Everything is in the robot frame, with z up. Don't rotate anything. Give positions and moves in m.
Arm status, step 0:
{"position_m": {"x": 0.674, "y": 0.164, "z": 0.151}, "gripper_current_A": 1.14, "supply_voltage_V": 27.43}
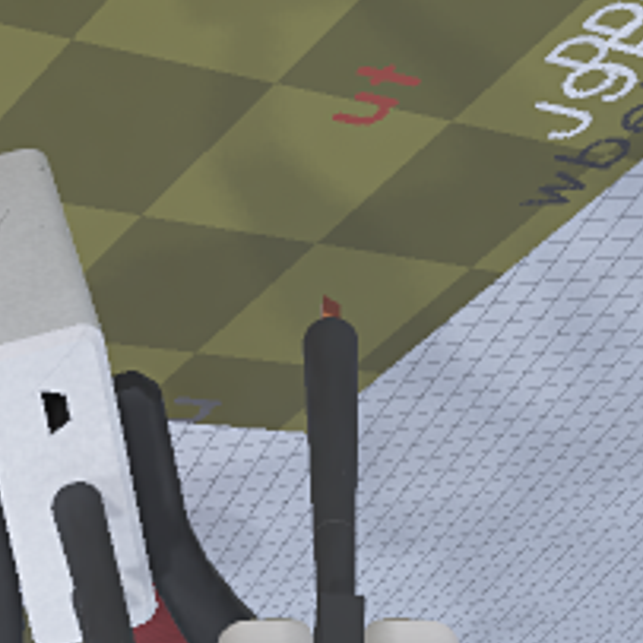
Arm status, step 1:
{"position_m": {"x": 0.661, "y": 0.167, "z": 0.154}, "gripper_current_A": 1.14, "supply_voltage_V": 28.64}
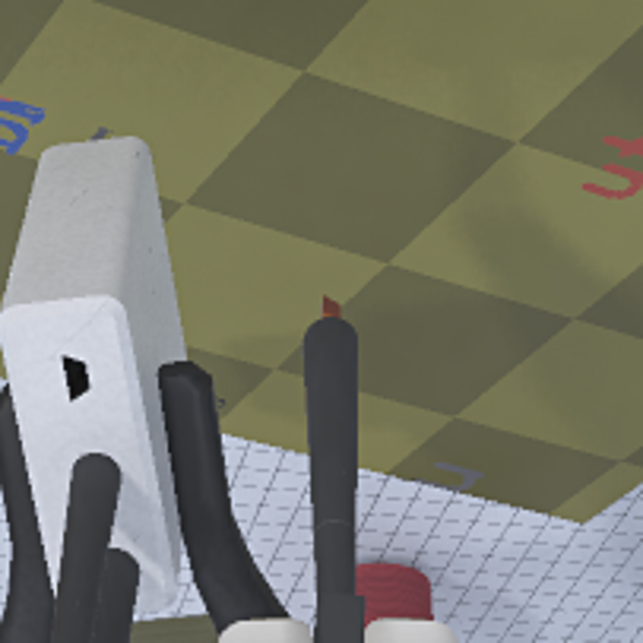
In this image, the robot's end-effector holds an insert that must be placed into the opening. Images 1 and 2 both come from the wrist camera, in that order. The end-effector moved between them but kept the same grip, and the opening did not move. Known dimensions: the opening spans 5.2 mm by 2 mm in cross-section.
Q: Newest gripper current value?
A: 1.14 A
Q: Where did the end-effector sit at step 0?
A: {"x": 0.674, "y": 0.164, "z": 0.151}
